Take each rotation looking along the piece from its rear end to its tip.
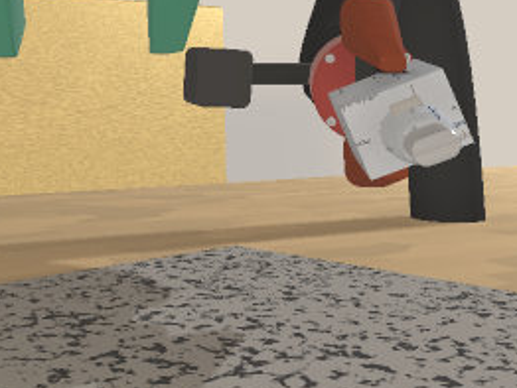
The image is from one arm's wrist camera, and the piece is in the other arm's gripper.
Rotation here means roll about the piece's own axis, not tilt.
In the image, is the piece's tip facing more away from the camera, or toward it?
Toward
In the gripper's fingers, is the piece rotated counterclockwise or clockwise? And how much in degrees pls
Clockwise, 21°
